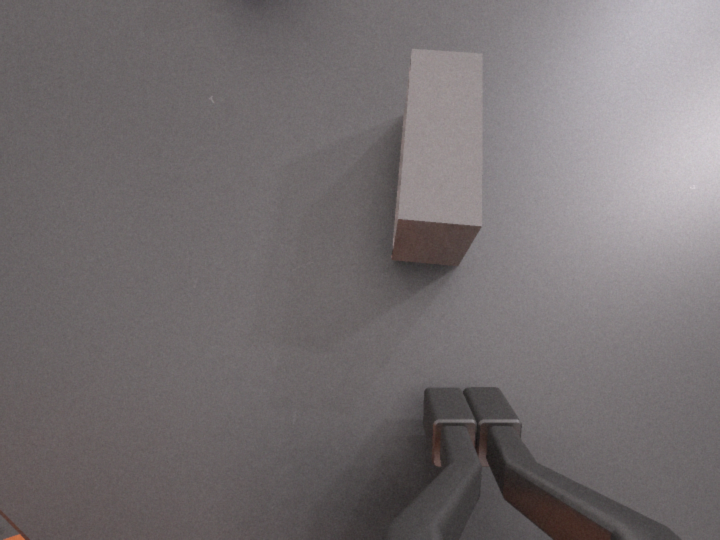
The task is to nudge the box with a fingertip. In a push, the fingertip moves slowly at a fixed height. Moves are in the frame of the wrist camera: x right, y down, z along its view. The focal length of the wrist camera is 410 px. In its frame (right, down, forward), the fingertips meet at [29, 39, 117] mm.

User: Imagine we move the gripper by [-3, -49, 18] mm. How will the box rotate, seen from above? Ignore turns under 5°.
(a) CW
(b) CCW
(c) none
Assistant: c

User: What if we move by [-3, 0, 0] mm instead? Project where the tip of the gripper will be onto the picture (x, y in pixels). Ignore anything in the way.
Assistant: [452, 407]
